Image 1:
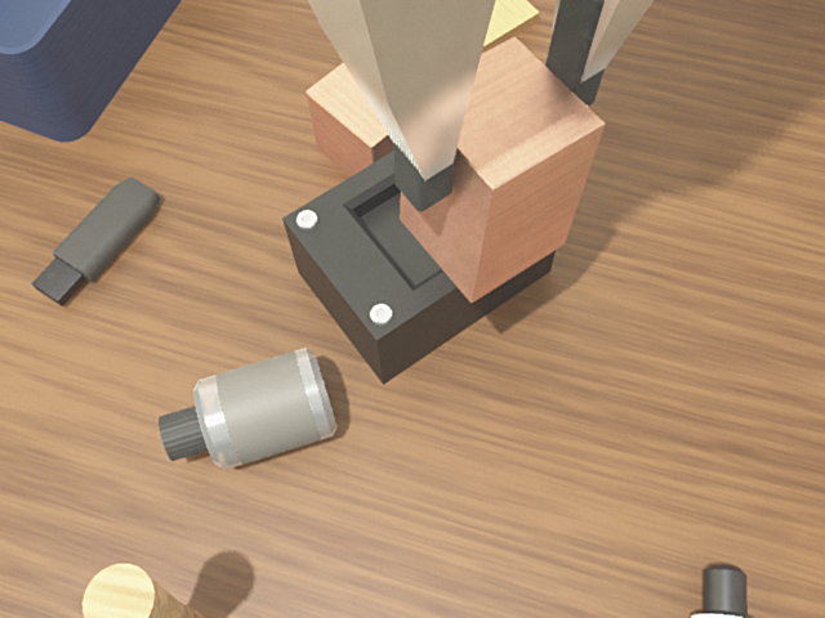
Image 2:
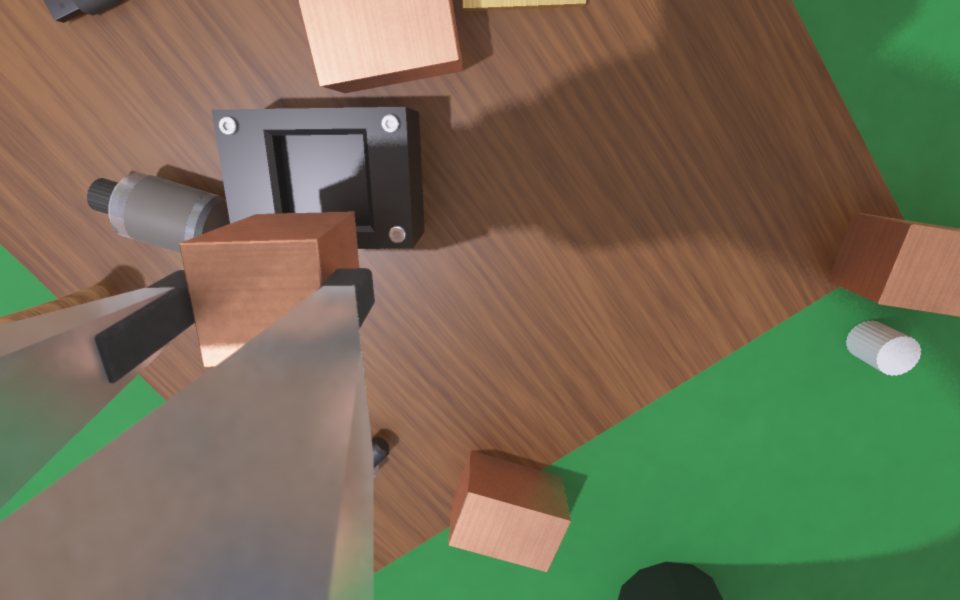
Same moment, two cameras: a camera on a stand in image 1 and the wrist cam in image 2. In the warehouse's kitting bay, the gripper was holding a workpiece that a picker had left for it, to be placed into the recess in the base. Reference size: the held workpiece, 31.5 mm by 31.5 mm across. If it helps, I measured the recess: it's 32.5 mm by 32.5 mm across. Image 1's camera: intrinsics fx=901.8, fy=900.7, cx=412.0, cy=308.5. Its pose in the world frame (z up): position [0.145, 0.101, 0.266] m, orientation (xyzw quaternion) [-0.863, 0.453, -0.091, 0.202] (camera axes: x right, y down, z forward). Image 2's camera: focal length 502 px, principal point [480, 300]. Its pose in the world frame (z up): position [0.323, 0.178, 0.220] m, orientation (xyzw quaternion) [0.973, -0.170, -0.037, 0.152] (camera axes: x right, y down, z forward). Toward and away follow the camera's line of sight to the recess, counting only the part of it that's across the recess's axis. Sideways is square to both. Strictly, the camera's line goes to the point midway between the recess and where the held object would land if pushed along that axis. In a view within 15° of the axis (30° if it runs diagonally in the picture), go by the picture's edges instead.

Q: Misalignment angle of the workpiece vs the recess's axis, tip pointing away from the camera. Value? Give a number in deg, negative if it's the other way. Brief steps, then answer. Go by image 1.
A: If it were straight, the workpiece would be seen about 31° from end-on
It's seen about 34° from end-on
Its tail end leans 34 - 31 = 3° away from the camera, so its tip points towards the camera
=> -3
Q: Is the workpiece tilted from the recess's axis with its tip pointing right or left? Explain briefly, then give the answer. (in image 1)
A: Tip at [481, 232]
30 mm back along its center line: [494, 163]
If it were straight, that would be at [487, 168]
The difference has a component of 7.3 px right
At about 4.2 px/mm, that's 7.3 / 4.2 = 1.7 mm
Its tail end leans asin(1.7 / 30) = 3° that way, so its tip points left
=> Left
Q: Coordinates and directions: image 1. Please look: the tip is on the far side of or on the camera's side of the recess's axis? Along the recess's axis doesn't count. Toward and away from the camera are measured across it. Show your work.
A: Image 1: tip at [481, 232], recess at [427, 215]
Image 2: tip at [311, 259], recess at [320, 182]
Let g be the gap along the axis, d the offset away from image 1's camera, and s the offset to the right in image 1
s ≈ 15.6 mm
In image 1 it looks -5.0 mm out along the axis: 0.52 g + 0.85 d - 0.05 s = -5.0
In image 2 it looks 11.1 mm out along the axis: 0.32 g - 0.74 d - 0.58 s = 11.1
Solving: g = 21.3 mm, d = -18.0 mm
=> Camera's side
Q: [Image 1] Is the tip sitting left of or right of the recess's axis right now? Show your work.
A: Tip at [481, 232], recess at [427, 215]
Gap along the axis ≈ 21.0 mm
Pushed straight in, it lands at [478, 269]
Its miss has a component of 52.9 px right
Scale that way ≈ 3.4 px/mm
Offset = 52.9 / 3.4 = 15.6 mm
=> Right
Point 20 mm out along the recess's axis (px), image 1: [426, 177]
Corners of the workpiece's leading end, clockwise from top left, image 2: [257, 215], [353, 212], [361, 301], [271, 304]
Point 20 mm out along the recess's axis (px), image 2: [300, 187]
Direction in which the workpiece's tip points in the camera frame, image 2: [-0.06, -0.30, 0.95]
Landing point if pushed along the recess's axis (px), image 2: [330, 246]
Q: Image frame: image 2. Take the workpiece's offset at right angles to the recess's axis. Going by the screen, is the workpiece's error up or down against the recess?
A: The error is down on the screen.
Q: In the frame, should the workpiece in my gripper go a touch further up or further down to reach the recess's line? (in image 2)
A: up
